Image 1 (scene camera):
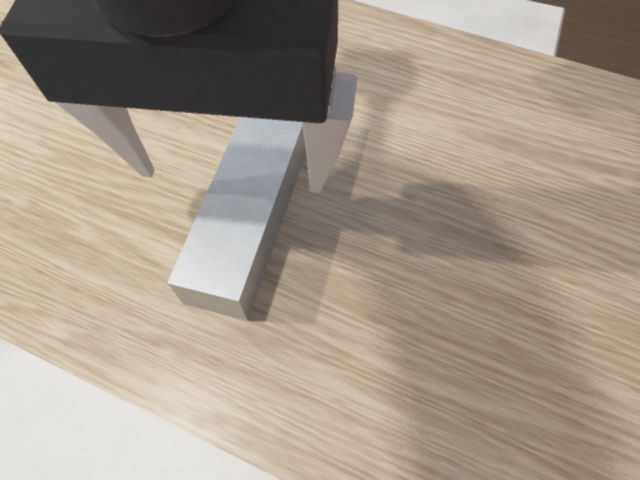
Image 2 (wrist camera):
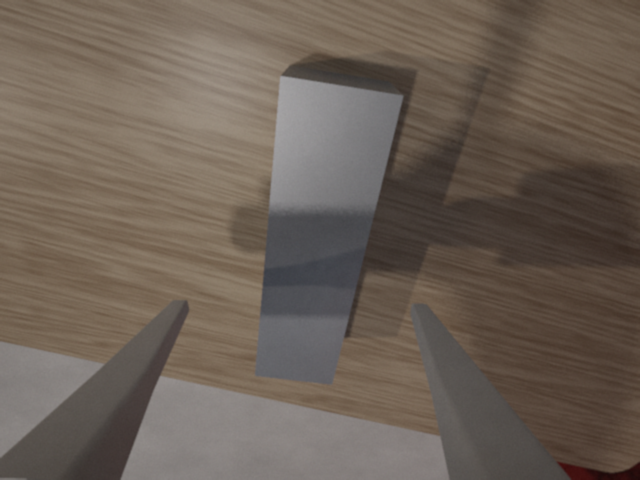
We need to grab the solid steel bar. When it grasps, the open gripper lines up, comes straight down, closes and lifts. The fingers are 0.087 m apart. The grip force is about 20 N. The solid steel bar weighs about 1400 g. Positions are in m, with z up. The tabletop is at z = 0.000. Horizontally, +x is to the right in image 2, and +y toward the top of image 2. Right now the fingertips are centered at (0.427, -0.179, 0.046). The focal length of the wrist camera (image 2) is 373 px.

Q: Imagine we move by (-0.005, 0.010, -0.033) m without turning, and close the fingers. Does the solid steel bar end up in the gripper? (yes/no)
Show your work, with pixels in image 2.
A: Open fingertips: (196, 240) and (387, 243)
Their height above the table: 0.013 m
Way in: clear.
The fingers overlap it by 0.019 m from their tips.
Width at the pads: 0.040 m
Once gripped, the pads press on it about 5° from head-on.
Weight: about 1400 g
Center of mass: (313, 246), 0.001 m horizontally from the middle of where it's gripped
The pads can hold that.
Answer: yes
